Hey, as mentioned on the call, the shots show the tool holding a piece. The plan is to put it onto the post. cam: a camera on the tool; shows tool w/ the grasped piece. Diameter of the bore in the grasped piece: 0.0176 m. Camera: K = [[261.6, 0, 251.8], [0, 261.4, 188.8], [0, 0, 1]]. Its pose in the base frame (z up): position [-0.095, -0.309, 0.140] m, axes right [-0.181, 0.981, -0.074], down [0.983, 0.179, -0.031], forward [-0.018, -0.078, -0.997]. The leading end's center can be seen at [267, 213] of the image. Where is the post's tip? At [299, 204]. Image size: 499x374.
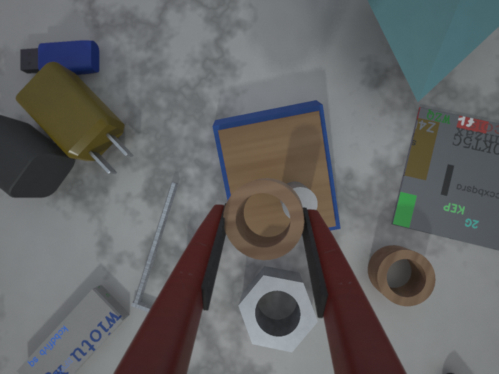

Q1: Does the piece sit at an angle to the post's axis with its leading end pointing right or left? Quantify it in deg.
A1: 8 degrees right
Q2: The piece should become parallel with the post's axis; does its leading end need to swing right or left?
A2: Left
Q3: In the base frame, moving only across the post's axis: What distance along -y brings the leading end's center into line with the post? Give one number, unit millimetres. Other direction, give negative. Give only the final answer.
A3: -13.9
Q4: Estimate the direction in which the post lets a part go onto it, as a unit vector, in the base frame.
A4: [-0.17, -0.06, -0.98]
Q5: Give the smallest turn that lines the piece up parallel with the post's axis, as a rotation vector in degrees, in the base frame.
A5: [-8, 2, 1]
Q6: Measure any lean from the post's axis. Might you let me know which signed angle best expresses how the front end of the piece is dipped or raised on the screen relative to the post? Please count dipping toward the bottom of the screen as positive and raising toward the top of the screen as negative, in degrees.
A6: +3°
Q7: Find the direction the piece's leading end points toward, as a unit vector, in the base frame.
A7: [-0.14, 0.08, -0.99]
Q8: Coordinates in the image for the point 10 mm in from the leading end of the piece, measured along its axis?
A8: [263, 218]
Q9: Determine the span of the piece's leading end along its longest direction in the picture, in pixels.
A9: 71
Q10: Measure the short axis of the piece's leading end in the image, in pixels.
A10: 69
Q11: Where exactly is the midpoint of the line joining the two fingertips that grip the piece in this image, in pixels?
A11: [265, 214]
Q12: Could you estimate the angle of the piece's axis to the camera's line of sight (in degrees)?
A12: 12
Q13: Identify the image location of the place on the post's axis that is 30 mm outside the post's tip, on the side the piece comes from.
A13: [313, 223]
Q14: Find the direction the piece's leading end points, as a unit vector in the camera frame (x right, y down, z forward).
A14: [0.17, -0.09, 0.98]
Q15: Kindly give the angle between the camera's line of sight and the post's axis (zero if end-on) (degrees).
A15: 14
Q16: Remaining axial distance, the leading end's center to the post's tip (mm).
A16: Unclear when looking along the axis: probably 13 to 25 mm. A side view would help.
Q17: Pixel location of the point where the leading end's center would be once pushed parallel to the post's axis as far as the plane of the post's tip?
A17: [266, 204]
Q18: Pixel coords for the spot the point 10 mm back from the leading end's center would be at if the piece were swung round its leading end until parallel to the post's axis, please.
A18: [267, 220]
